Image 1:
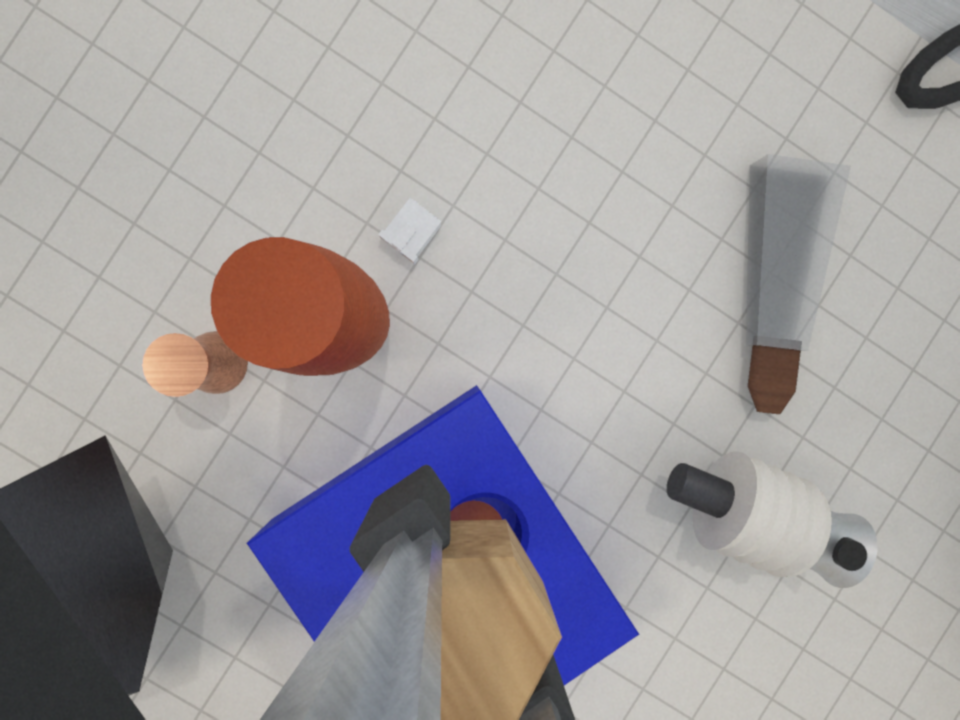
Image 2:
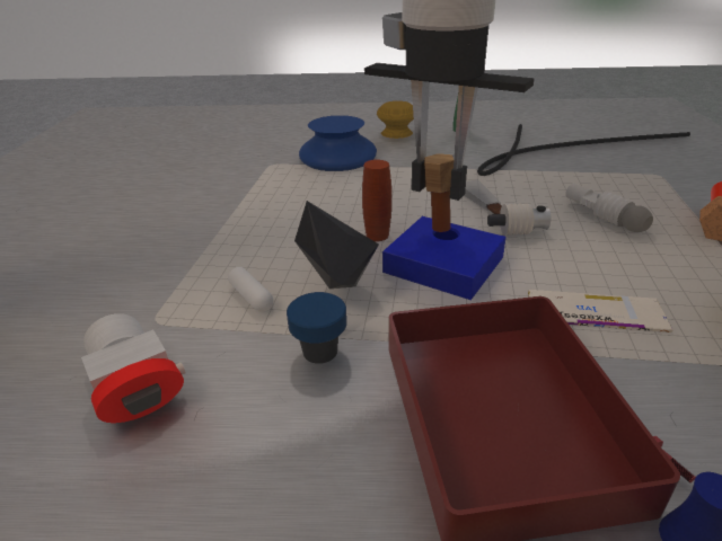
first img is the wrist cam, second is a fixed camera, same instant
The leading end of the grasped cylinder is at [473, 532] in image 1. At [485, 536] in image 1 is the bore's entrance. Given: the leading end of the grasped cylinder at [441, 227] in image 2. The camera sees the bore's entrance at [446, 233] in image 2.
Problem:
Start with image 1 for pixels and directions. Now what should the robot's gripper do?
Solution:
Tilt the grasped cylinder's rear end 2 degrees right and 5 degrees away from the camera, pivoting on its tip. Move the grasped cylinder 2.9 mm right and 3.6 mm away from the camera. Then push it straight in.
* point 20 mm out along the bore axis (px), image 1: [490, 564]
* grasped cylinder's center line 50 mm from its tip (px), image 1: [471, 601]
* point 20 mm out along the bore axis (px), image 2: [447, 214]
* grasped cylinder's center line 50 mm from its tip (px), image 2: [439, 176]
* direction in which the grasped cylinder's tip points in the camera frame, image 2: [0.11, 0.86, 0.50]
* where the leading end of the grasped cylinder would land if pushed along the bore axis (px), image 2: [441, 232]
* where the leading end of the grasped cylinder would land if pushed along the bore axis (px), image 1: [473, 525]
